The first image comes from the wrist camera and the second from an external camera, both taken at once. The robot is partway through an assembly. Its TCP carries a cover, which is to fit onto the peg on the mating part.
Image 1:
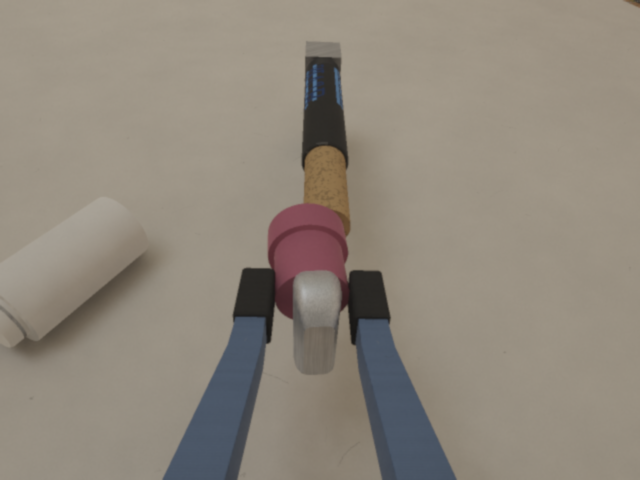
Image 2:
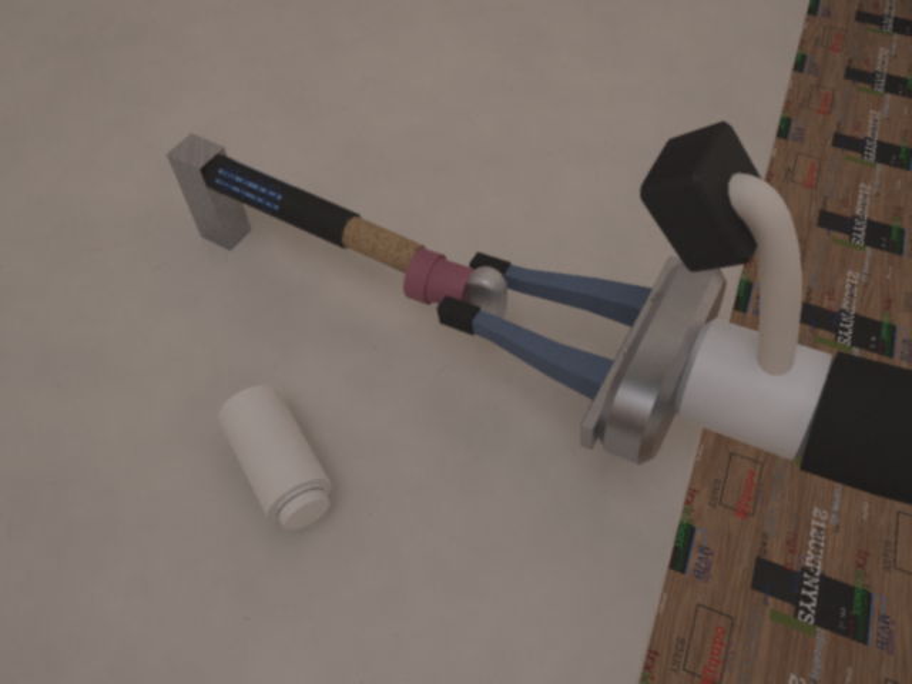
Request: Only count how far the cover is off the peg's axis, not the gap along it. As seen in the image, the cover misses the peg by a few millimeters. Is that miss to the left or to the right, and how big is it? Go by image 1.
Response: To the left, 7.5 mm
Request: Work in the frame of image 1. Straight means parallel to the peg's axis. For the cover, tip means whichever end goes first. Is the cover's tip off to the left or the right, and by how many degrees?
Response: The left, 5°
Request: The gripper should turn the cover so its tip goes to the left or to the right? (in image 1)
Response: So the tip goes to the right.
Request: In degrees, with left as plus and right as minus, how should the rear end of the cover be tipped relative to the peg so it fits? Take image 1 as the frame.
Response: +5°
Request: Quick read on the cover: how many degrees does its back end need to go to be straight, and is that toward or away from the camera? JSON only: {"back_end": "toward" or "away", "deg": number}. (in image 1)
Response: {"back_end": "away", "deg": 2}
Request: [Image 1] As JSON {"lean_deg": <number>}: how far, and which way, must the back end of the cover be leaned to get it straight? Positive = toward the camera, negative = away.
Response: {"lean_deg": -2}
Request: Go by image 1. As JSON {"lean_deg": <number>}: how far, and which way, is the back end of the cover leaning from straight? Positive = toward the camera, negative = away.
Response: {"lean_deg": 2}
